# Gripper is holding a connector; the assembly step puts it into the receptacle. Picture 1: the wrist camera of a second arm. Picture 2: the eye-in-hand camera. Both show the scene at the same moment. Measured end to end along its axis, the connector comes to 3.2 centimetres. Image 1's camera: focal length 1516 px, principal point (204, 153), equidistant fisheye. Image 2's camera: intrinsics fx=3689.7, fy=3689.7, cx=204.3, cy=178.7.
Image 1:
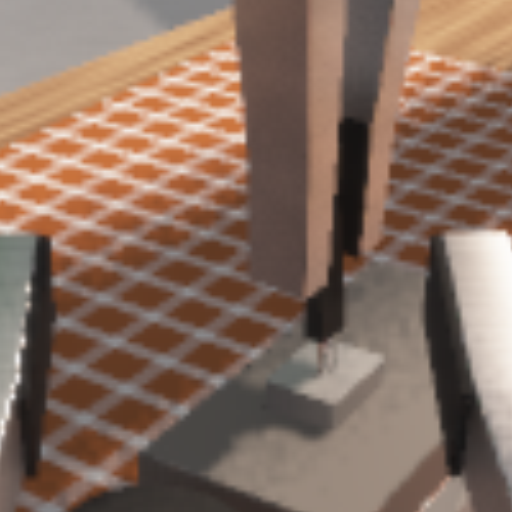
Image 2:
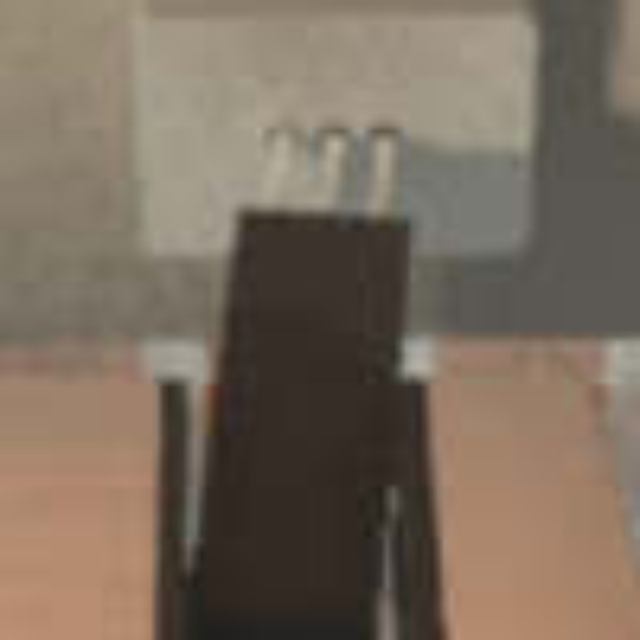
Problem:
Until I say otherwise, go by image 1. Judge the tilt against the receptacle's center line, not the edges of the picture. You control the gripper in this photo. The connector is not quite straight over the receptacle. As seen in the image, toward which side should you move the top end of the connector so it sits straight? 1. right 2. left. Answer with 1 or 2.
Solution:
1
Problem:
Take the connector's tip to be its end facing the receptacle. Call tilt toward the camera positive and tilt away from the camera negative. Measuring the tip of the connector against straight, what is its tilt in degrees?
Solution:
+9°
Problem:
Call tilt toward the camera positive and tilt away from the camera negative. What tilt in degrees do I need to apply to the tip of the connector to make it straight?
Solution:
-9°
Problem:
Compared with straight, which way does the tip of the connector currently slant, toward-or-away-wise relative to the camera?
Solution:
Toward the camera
